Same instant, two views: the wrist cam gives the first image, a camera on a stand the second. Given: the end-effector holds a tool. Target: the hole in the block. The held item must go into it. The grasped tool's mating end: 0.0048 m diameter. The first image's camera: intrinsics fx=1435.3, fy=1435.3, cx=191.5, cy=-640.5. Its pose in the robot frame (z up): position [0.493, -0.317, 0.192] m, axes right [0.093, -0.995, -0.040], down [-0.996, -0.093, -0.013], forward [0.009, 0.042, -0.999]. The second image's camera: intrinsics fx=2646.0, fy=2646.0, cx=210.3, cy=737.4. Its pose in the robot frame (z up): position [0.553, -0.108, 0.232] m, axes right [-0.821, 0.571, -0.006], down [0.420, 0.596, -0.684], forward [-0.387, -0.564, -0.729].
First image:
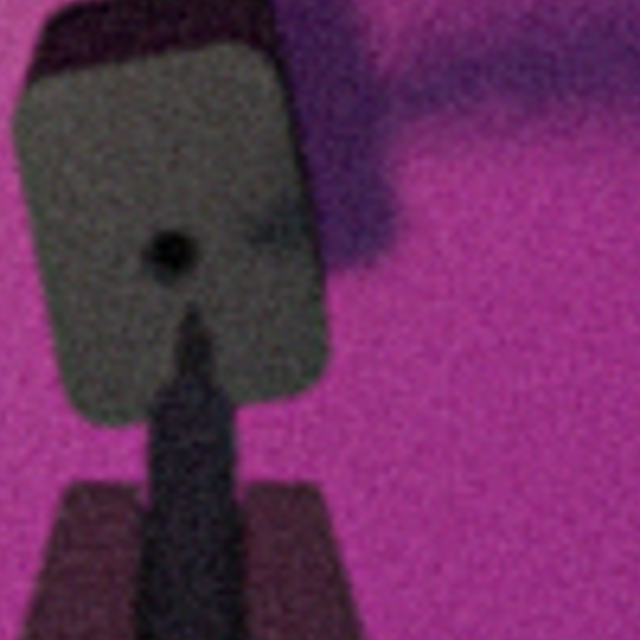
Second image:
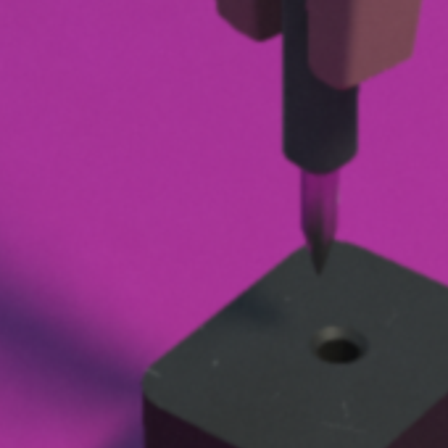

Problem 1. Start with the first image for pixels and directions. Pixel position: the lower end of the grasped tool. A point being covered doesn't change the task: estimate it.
(191, 303)
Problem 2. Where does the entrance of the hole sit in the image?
(173, 258)
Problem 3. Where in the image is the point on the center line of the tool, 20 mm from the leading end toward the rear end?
(191, 439)
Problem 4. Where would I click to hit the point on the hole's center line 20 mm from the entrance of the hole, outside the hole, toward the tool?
(162, 375)
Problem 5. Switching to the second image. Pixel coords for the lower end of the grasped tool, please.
(319, 273)
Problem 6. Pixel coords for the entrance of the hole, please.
(339, 345)
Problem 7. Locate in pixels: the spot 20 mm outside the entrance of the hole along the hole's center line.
(343, 214)
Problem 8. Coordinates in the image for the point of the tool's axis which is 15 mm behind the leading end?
(319, 169)
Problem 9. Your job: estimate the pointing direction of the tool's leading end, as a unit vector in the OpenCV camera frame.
[0.02, 0.71, 0.70]
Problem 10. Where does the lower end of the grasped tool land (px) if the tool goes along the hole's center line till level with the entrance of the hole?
(317, 339)
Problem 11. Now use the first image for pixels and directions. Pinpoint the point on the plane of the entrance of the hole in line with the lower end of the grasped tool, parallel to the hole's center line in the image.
(195, 247)
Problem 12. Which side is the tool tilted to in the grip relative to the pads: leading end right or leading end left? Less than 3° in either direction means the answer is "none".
none
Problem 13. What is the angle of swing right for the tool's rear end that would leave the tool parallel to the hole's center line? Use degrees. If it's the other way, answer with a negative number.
-2
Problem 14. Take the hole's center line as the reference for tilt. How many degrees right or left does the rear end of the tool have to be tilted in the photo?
2° left.
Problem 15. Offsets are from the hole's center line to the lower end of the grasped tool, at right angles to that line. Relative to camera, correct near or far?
Far
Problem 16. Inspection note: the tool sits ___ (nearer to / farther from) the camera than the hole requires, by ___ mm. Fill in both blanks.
Nearer to, 1.5 mm
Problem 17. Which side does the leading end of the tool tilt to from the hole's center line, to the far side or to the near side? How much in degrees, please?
1° to the near side
